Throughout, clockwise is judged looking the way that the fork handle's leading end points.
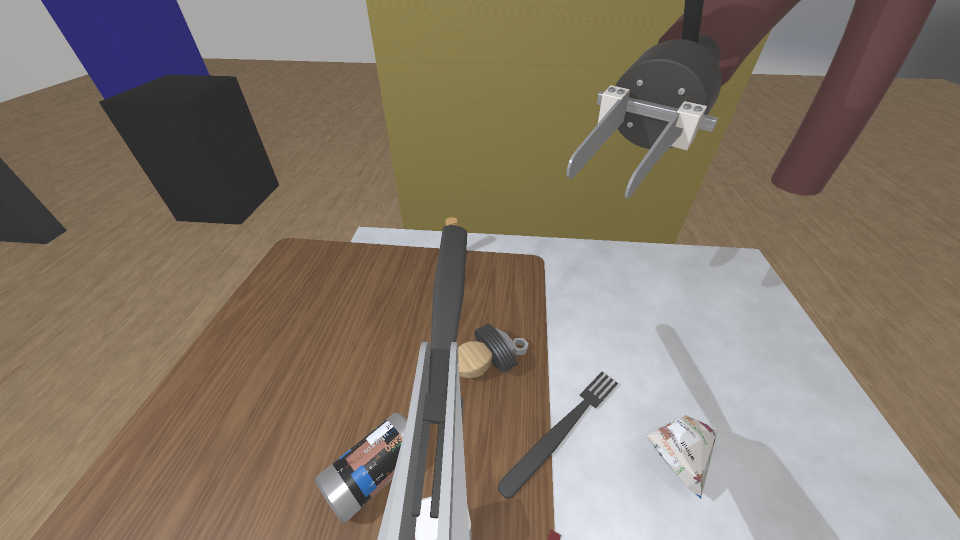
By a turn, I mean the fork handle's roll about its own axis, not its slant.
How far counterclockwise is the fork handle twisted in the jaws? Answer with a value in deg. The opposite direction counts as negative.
-12

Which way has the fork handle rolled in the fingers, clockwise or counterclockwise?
Clockwise
